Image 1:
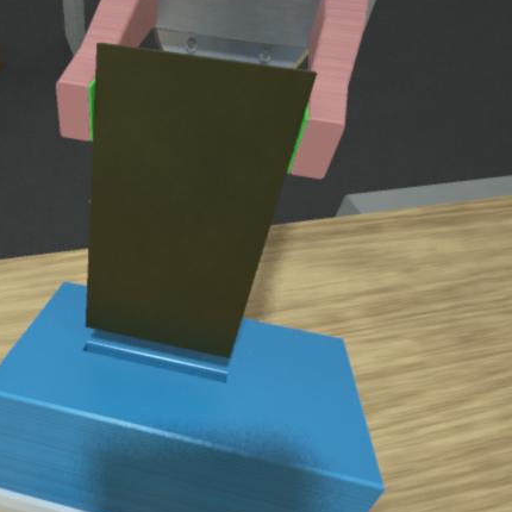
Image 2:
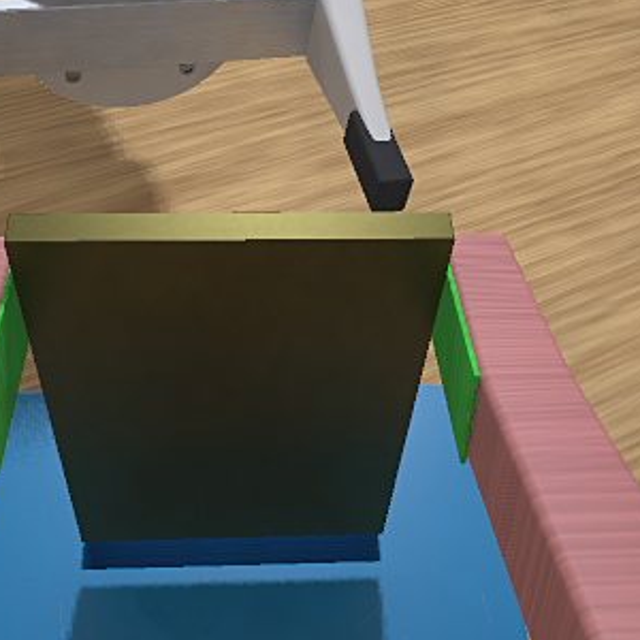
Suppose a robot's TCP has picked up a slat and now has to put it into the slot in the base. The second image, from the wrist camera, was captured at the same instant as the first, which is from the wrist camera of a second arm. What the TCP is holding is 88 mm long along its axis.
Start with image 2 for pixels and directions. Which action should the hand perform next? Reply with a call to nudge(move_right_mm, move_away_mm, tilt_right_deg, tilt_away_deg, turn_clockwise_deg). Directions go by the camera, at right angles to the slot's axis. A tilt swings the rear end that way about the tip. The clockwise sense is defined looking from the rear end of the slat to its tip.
nudge(-0.3, 0.0, 0, 0, 0)
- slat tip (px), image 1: [157, 339]
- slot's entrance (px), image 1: [154, 361]
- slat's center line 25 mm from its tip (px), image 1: [167, 280]
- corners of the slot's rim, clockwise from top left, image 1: [87, 341], [227, 372], [226, 382], [82, 350]
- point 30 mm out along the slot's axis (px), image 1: [165, 294]
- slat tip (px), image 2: [233, 526]
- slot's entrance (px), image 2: [232, 548]
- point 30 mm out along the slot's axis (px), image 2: [232, 478]
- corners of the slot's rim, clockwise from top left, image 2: [84, 536], [377, 529], [380, 560], [81, 569]
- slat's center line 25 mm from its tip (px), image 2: [233, 463]
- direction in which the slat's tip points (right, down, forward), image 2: [-0.05, 0.65, 0.76]
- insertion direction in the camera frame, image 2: [-0.05, 0.65, 0.76]
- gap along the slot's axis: 10.5 mm
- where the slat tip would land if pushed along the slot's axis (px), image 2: [233, 548]
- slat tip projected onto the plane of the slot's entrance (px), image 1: [153, 361]
